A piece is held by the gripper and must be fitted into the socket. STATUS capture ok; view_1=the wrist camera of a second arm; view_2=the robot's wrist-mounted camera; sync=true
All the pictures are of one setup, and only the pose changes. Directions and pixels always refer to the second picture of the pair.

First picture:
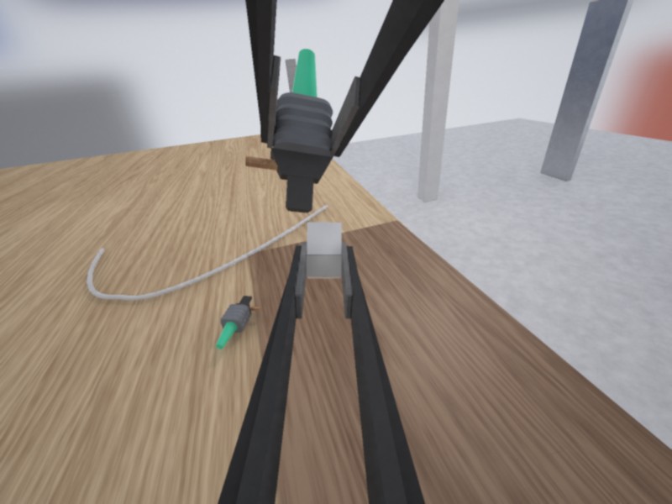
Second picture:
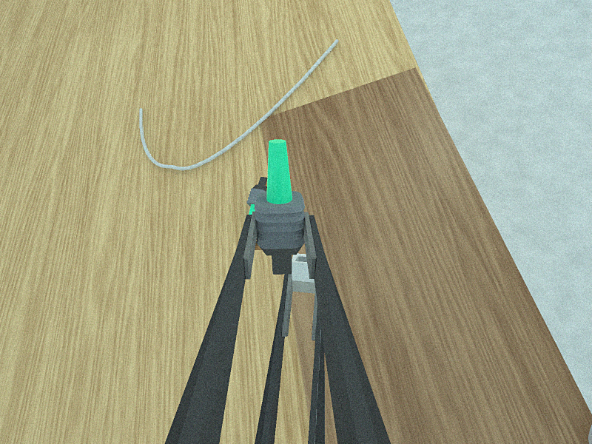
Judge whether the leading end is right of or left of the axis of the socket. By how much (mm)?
13.3 mm left
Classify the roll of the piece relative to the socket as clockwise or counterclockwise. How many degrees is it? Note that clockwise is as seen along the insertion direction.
12° counterclockwise
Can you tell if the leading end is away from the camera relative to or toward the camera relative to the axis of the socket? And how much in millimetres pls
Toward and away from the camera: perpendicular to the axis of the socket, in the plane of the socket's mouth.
13.1 mm toward
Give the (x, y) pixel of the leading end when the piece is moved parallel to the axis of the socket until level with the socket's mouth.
(282, 274)
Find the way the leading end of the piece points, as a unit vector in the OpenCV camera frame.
[0.00, 0.87, 0.50]
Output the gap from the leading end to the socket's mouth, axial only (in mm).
1.8

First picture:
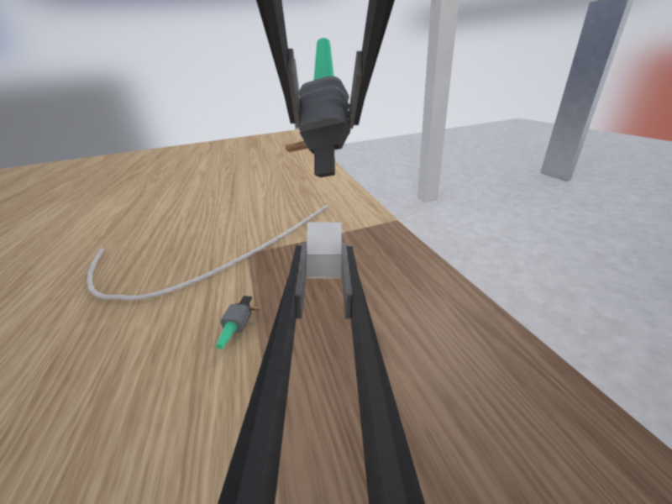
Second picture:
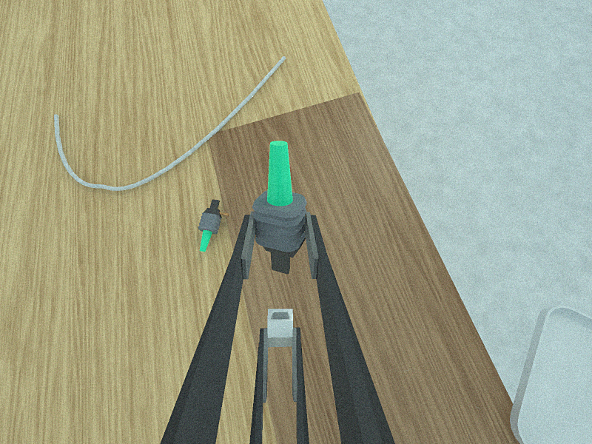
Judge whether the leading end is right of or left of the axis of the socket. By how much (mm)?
0.4 mm right
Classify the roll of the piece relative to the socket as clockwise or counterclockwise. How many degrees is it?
23° clockwise
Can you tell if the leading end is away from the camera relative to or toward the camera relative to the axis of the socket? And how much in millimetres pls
8.4 mm away
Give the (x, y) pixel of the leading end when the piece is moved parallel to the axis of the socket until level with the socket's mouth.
(281, 304)
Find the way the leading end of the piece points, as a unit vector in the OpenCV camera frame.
[-0.01, 0.84, 0.55]
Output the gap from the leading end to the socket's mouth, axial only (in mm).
27.8

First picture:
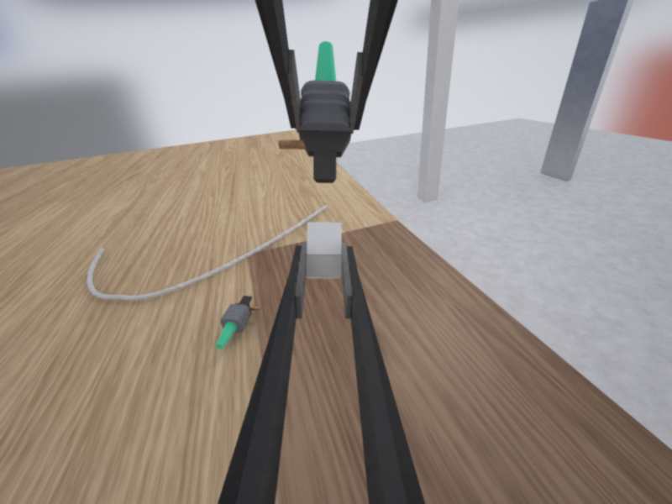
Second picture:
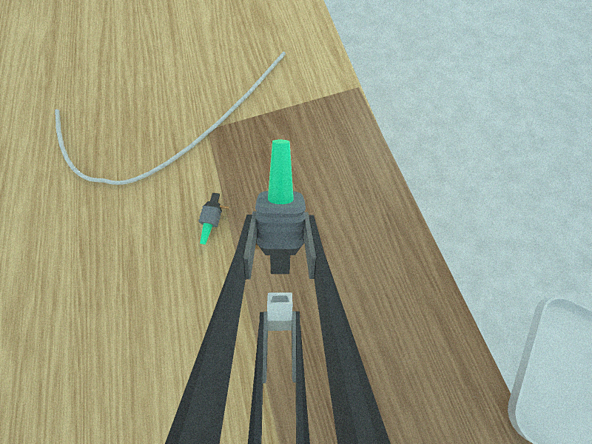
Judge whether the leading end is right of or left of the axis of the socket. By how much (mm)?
0.0 mm
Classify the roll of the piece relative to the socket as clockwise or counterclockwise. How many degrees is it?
0°
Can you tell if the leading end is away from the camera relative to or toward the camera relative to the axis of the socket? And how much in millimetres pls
0.0 mm
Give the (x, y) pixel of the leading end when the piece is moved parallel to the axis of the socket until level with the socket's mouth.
(279, 298)
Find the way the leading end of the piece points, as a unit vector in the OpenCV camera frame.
[-0.04, 0.87, 0.50]
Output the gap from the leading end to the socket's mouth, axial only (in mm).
21.1
